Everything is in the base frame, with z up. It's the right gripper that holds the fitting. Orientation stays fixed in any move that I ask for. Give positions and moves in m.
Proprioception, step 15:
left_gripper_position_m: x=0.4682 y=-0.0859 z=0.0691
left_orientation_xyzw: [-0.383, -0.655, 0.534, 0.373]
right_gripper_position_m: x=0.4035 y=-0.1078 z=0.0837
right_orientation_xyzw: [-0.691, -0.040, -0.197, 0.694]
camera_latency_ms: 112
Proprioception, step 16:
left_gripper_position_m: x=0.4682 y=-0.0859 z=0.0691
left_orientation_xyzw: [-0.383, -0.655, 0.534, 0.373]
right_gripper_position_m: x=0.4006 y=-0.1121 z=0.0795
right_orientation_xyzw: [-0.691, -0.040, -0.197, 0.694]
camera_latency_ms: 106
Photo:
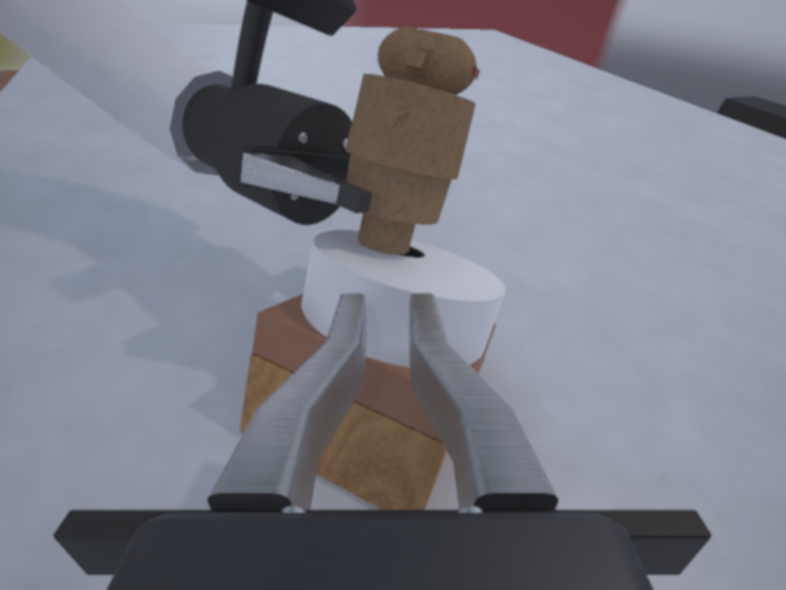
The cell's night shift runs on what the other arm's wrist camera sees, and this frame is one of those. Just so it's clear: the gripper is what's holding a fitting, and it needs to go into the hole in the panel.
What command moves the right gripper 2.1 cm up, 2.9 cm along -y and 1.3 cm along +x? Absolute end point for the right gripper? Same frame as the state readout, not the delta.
x=0.4136 y=-0.1411 z=0.1005

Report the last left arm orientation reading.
[-0.383, -0.655, 0.534, 0.373]

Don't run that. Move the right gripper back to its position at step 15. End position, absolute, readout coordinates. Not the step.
x=0.4035 y=-0.1078 z=0.0837
